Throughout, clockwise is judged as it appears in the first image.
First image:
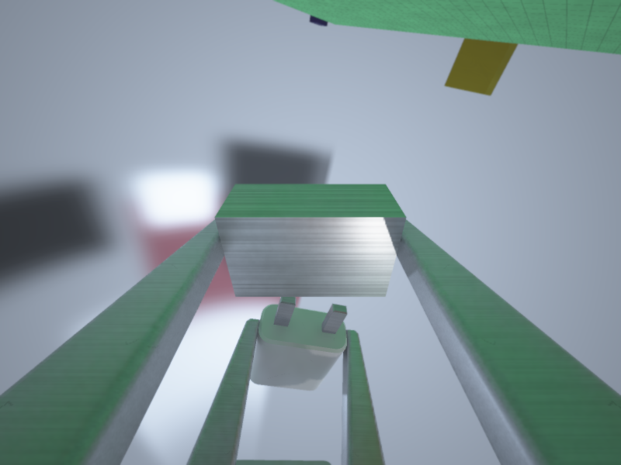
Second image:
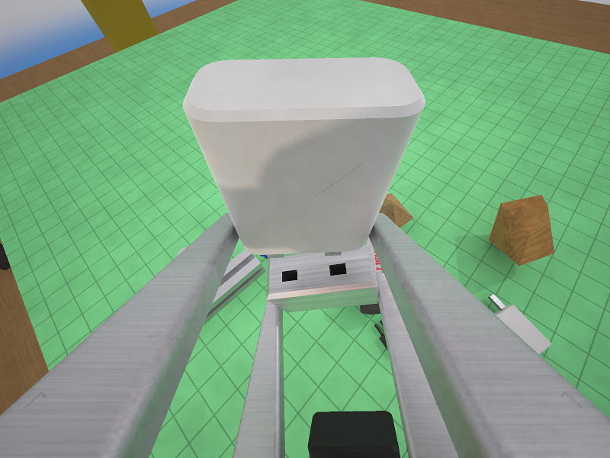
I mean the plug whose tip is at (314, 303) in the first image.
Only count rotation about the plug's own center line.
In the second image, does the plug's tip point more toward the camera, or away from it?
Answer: Away
